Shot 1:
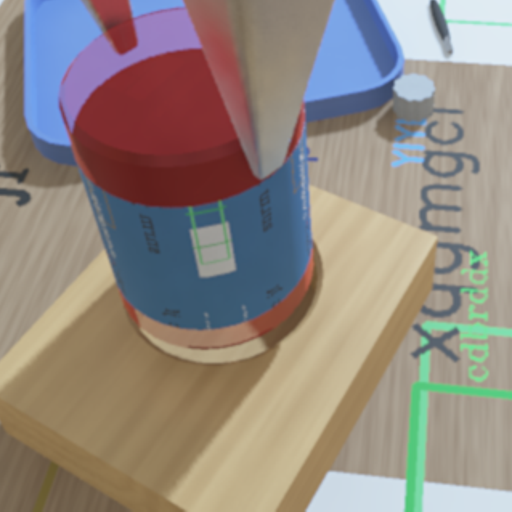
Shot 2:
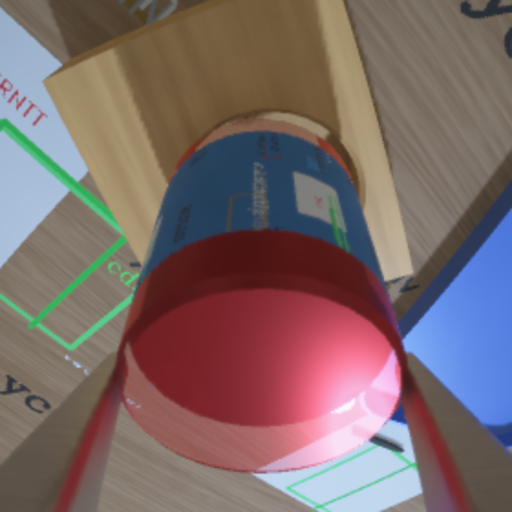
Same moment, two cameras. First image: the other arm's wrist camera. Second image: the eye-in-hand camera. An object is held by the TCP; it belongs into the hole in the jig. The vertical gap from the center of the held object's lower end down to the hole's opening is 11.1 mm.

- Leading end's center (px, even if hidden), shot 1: (217, 268)
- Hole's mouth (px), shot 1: (223, 275)
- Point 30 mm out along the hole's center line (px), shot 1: (212, 217)
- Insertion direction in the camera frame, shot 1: [0.02, 0.72, 0.69]
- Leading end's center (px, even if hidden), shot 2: (260, 205)
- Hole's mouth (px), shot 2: (271, 199)
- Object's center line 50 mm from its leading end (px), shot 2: (261, 302)
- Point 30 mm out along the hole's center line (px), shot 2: (273, 246)
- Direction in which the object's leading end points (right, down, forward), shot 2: [0.00, -0.58, 0.81]
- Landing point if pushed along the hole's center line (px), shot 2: (260, 190)
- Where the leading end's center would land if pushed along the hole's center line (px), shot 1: (220, 288)
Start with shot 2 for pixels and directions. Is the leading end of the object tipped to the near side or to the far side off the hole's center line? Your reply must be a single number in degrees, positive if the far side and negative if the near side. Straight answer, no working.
0
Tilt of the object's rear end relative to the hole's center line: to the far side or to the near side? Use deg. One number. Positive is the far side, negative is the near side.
0
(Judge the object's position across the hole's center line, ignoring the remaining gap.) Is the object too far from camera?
No
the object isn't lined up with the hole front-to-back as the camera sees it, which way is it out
forward, toward the camera
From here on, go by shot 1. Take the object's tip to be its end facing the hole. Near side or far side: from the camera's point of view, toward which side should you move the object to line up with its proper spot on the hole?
Far side
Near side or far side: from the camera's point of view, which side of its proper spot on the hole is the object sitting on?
Near side
